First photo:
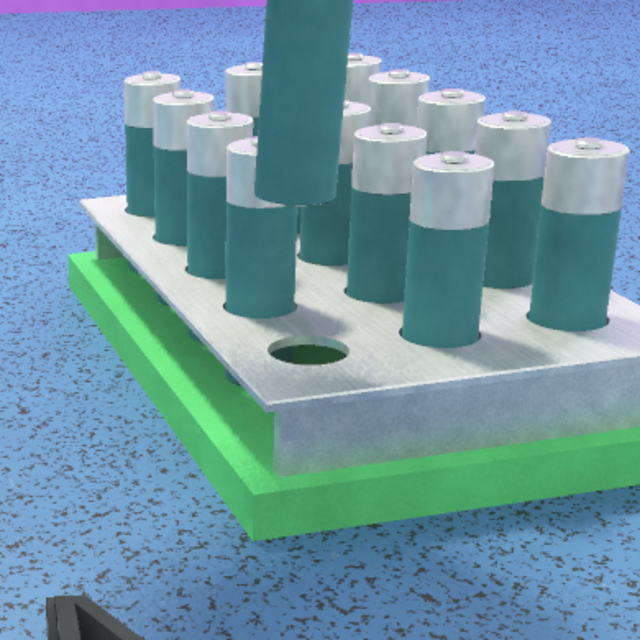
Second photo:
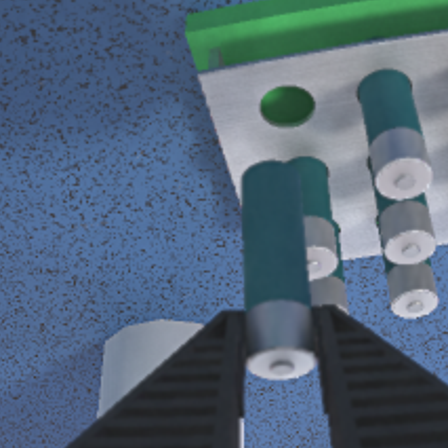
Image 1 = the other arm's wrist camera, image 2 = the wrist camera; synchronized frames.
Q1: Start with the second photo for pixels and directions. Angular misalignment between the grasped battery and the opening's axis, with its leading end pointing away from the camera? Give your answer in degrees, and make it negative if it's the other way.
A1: -2.8

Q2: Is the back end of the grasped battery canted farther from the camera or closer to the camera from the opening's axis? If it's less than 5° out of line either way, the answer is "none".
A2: none

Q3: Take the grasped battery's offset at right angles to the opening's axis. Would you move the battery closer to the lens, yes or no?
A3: No

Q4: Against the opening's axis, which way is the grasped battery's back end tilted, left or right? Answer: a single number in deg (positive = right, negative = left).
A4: 0.2
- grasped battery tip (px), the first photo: (294, 196)
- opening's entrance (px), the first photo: (308, 350)
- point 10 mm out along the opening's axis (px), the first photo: (310, 300)
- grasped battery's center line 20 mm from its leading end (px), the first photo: (303, 81)
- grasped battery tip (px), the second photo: (270, 179)
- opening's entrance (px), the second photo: (287, 107)
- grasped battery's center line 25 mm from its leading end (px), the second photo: (275, 264)
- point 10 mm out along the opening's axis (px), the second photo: (289, 131)
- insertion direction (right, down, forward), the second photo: [-0.05, -0.75, 0.66]
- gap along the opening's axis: 31.9 mm
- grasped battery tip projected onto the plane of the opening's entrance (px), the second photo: (265, 94)
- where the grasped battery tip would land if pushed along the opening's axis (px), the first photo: (289, 362)
